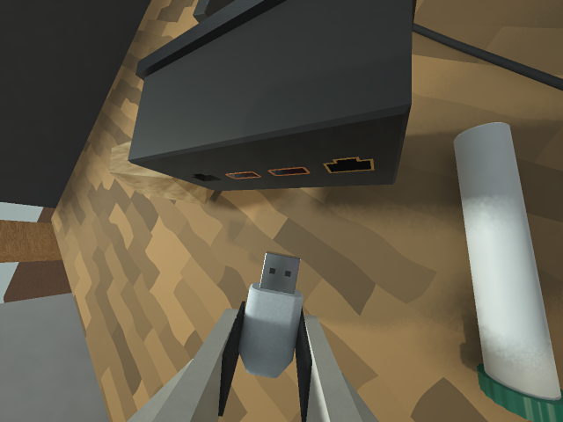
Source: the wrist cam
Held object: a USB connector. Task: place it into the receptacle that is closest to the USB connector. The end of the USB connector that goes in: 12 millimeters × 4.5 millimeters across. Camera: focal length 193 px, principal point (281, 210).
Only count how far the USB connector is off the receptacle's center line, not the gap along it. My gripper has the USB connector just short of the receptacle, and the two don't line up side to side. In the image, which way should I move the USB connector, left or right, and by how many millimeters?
Left, 0.7 mm
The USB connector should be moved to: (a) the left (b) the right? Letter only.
a
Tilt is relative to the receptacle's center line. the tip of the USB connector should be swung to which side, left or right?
left
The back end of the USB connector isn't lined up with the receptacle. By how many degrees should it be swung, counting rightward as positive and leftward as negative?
+5°
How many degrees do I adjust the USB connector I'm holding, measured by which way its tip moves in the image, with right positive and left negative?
-5°
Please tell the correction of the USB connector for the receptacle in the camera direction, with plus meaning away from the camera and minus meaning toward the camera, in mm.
-4.5 mm
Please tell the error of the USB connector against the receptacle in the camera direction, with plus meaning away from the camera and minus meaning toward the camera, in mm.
+4.5 mm
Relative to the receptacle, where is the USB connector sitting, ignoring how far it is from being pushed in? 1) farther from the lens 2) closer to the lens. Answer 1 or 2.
1
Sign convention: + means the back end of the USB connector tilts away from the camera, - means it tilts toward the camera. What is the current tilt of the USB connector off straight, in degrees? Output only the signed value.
+3
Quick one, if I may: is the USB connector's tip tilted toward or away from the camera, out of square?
Toward
